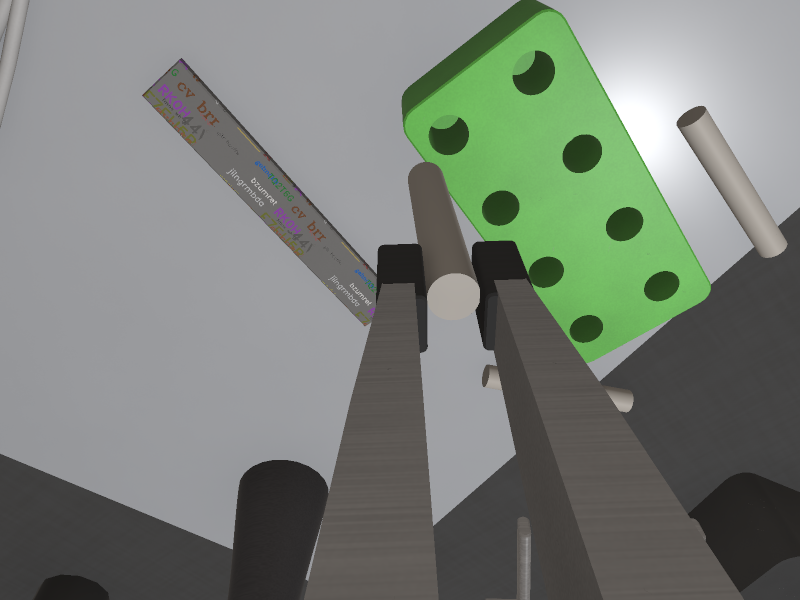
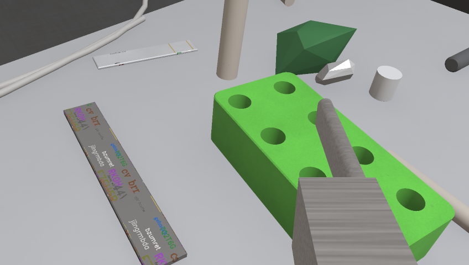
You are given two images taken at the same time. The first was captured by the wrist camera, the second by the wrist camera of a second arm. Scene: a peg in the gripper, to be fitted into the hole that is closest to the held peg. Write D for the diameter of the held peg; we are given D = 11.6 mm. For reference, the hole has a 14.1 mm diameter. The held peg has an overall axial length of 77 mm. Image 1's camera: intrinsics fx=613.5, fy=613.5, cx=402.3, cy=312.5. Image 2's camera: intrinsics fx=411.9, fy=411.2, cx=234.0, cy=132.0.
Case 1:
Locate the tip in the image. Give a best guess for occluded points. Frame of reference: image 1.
[425, 179]

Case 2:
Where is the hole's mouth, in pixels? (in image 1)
[448, 135]

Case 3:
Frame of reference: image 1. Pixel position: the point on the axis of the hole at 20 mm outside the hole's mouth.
[453, 153]

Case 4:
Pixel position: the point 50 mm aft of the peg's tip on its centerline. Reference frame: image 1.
[441, 244]

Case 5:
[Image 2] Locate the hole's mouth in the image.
[239, 101]

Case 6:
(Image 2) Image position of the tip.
[226, 74]

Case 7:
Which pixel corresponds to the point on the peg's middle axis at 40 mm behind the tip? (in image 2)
[236, 4]

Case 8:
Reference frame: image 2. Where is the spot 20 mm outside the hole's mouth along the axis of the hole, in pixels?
[243, 73]

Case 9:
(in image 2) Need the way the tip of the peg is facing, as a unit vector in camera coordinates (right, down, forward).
[-0.12, 0.75, 0.65]

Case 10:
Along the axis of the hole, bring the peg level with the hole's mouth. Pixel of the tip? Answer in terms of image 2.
[223, 107]

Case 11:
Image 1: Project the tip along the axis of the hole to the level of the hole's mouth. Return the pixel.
[422, 156]

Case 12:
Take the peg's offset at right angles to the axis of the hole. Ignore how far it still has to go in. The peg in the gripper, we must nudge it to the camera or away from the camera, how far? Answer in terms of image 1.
To the camera, 5.2 mm.

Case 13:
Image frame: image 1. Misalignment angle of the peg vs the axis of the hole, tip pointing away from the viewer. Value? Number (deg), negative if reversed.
0.9

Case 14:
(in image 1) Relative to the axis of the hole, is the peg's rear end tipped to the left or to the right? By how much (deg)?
Right, 1.9°

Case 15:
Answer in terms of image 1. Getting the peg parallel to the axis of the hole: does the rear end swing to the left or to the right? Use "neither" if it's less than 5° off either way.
neither
